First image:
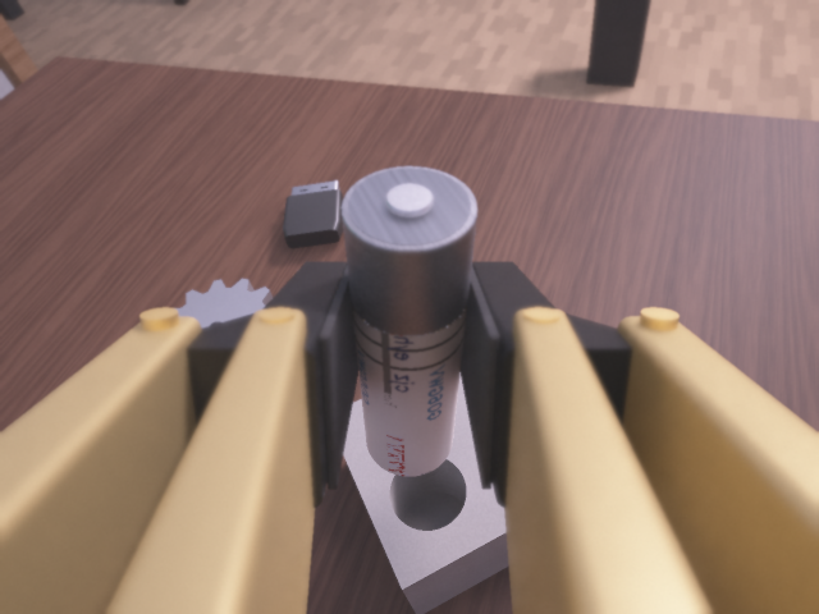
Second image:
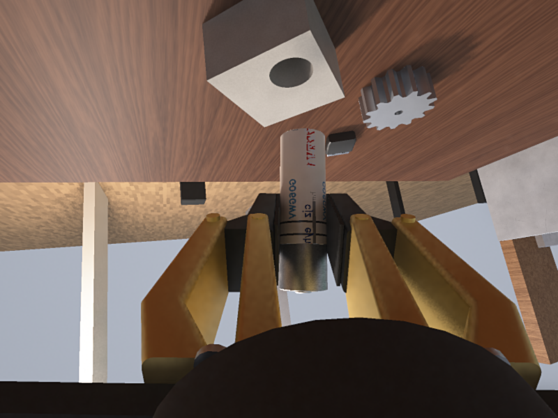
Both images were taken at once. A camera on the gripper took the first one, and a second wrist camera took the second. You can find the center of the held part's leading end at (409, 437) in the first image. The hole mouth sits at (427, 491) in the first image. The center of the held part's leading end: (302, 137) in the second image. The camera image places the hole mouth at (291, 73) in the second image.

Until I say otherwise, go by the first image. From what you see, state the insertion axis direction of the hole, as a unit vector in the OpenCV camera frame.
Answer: [0.14, 0.62, 0.77]
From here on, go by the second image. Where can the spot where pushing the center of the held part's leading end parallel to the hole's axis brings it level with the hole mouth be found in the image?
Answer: (292, 73)
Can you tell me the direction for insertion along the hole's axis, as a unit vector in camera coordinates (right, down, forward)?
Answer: [-0.13, -0.96, 0.23]
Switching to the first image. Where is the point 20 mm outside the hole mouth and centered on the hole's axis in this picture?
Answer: (419, 462)
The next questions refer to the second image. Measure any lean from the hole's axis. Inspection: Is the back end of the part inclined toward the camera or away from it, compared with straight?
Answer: The back end is inclined 3° away from the camera.
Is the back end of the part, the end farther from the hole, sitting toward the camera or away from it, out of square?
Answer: Away from it
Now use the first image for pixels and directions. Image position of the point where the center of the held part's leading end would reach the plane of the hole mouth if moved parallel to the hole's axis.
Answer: (426, 491)
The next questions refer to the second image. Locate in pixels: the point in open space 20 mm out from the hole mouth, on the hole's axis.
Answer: (296, 109)
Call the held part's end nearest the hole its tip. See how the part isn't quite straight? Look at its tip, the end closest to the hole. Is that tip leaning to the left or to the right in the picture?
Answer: Right
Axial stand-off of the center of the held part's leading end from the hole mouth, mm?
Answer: 35 mm
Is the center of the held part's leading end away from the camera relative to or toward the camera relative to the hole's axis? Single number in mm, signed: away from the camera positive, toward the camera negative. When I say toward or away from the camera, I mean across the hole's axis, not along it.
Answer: 0
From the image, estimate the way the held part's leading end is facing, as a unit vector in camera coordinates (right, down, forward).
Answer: [0.01, -0.99, 0.17]
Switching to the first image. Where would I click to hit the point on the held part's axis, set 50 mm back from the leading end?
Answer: (409, 293)
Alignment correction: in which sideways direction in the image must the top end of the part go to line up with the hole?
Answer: Left
